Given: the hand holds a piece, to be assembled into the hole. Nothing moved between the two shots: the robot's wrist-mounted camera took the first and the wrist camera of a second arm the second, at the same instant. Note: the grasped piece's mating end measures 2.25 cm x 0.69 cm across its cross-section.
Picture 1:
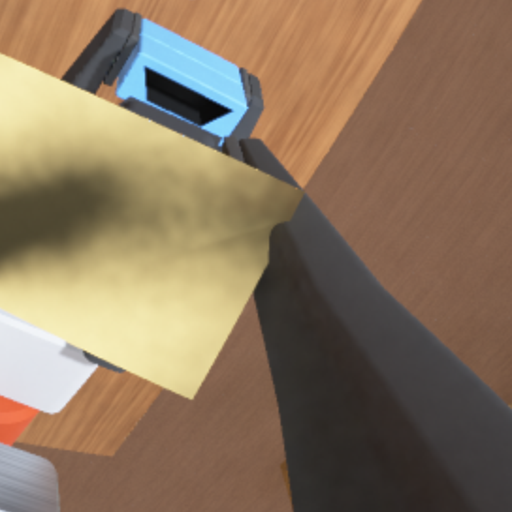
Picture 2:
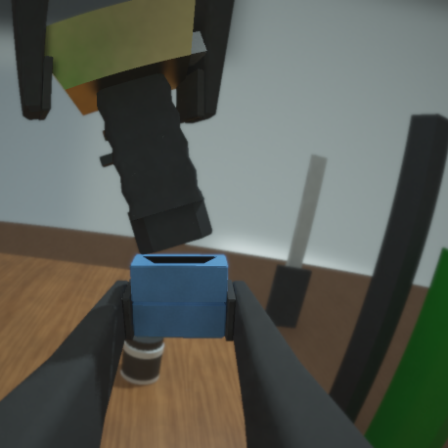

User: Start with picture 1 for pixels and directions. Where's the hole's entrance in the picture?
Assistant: [181, 101]

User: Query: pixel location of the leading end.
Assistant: [170, 129]

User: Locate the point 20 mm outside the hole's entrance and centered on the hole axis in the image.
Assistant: [184, 144]

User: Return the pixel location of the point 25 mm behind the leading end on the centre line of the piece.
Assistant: [149, 156]

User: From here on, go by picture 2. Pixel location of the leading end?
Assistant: [177, 244]

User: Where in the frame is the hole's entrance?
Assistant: [179, 259]

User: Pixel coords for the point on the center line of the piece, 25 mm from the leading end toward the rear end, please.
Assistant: [152, 160]

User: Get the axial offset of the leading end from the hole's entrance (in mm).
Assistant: 5.9

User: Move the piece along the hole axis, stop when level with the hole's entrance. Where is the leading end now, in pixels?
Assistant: [177, 264]

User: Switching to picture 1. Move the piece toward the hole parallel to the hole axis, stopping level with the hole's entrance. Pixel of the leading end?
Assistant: [170, 117]

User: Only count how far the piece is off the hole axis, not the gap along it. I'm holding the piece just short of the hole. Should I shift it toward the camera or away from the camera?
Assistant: I should shift it toward the camera.

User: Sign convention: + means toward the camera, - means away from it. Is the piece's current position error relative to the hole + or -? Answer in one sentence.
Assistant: The error is -.

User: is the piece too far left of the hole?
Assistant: yes

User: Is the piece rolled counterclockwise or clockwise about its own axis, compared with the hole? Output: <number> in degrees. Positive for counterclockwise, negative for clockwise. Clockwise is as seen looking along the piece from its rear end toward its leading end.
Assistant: 7

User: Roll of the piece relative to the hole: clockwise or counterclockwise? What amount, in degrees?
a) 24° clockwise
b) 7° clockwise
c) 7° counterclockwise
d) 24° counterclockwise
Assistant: c

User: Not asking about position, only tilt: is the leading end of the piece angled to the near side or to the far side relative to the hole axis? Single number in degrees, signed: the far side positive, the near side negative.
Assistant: 17

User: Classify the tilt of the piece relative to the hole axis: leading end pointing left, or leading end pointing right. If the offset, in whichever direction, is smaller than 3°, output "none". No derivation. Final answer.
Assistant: right

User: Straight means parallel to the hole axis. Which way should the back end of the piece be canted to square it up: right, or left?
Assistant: It should be canted right.

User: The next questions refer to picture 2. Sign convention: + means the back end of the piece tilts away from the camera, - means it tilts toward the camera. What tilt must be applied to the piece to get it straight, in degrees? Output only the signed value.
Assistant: -10
